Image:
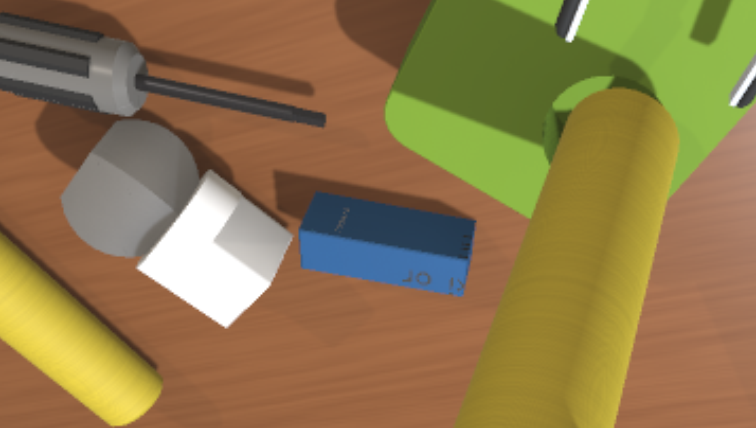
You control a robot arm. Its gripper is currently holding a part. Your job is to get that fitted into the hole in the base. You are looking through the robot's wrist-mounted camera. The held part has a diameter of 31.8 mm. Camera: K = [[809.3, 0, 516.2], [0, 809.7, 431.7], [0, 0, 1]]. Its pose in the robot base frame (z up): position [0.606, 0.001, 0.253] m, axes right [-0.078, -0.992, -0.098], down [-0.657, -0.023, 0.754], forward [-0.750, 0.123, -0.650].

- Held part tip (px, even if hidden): (622,137)
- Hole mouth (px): (605,138)
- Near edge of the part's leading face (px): (623,91)
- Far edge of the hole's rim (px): (604,194)
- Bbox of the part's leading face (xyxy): [573, 90, 672, 179]
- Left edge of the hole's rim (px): (542,138)
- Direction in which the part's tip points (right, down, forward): [0.25, -0.80, 0.55]
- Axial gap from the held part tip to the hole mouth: 7.0 mm
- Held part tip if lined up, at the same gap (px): (605,151)
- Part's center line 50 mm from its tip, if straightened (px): (619,247)
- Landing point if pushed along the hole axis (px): (622,124)

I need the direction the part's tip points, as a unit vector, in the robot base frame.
[0.09, -0.16, -0.98]

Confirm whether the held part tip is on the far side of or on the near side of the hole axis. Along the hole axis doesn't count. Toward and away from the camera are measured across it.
Near side

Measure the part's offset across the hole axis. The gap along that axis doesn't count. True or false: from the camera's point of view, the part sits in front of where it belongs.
True

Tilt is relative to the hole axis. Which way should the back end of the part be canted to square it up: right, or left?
It should be canted right.

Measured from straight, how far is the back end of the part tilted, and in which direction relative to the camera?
6°, away from the camera

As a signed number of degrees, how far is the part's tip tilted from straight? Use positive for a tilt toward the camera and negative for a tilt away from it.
+6°

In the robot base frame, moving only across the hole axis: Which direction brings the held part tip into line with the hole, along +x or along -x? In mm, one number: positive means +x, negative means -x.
-4.2

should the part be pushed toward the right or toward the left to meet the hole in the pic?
toward the left

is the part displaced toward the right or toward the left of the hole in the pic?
toward the right

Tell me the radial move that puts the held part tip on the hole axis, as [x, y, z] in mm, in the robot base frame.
[-4.2, 4.7, 0.0]

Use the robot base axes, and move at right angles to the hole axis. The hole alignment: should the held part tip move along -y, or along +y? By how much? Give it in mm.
+y, 4.7 mm
